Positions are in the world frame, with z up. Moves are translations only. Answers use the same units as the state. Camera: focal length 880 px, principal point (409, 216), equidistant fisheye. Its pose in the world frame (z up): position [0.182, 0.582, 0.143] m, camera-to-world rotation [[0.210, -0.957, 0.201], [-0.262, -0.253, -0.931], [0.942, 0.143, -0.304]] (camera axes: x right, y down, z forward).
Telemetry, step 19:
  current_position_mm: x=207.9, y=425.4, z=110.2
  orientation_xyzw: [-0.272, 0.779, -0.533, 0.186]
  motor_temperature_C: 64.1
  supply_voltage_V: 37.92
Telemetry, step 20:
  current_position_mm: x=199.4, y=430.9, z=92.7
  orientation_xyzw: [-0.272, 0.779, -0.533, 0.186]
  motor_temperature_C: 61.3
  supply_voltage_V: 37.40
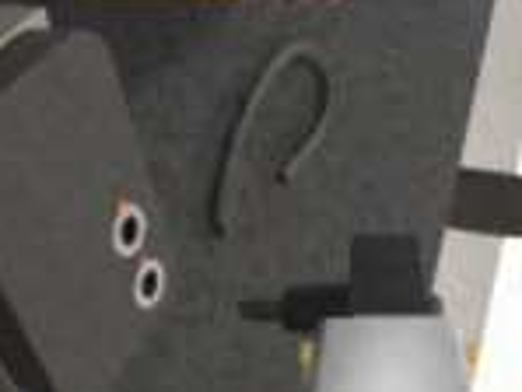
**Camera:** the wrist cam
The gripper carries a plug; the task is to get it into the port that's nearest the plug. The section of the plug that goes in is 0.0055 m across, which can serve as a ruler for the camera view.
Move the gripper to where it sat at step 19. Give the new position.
x=207.9, y=425.4, z=110.2
